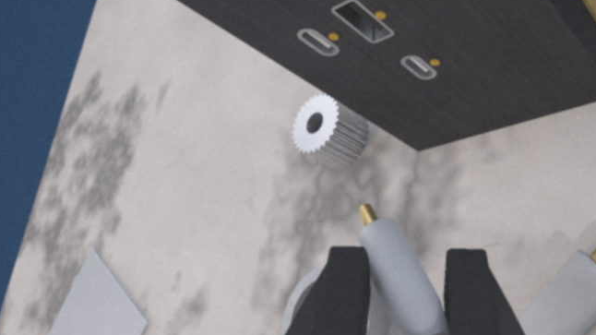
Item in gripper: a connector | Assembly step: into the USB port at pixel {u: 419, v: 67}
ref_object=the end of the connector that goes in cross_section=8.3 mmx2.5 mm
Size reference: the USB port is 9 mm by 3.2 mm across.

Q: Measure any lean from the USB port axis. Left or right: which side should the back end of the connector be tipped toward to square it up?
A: Left
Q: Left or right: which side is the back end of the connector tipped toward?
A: Right
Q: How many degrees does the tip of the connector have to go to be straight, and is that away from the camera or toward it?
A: 25°, toward the camera
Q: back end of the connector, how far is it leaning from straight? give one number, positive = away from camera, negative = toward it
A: -25°
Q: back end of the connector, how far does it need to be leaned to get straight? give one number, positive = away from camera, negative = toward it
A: +25°
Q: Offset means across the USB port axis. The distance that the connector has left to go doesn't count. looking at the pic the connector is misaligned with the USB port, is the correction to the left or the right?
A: to the right
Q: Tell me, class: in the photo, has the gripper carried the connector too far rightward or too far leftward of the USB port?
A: It has carried it too far leftward.
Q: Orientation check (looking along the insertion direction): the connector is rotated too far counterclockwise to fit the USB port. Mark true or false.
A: False
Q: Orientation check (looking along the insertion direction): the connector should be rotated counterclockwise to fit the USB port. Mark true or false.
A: True
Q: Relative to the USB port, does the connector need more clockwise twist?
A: No.
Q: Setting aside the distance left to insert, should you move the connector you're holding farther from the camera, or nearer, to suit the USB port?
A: Farther
